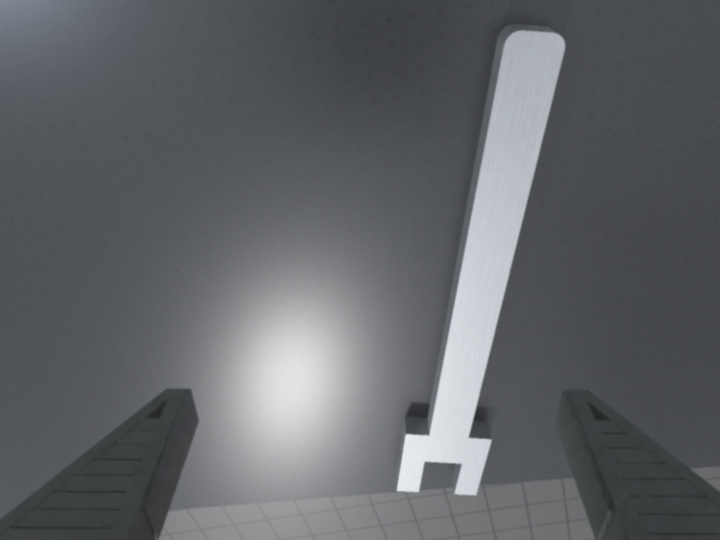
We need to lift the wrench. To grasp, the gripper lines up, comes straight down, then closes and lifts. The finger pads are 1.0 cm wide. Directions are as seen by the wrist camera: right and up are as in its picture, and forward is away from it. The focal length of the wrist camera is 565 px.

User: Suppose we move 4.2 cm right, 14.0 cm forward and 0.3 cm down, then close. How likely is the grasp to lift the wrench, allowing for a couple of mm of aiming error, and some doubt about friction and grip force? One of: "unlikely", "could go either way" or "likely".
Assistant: likely

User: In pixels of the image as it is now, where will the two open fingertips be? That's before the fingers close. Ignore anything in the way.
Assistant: (376, 339) and (543, 339)

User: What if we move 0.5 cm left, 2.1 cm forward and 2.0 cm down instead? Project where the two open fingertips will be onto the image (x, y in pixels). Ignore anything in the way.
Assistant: (200, 464) and (508, 466)

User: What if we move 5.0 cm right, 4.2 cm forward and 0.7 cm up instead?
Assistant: (414, 344) and (684, 344)

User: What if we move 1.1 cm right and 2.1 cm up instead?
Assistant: (248, 304) and (611, 304)

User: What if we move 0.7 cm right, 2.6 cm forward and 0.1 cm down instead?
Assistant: (251, 385) and (550, 386)
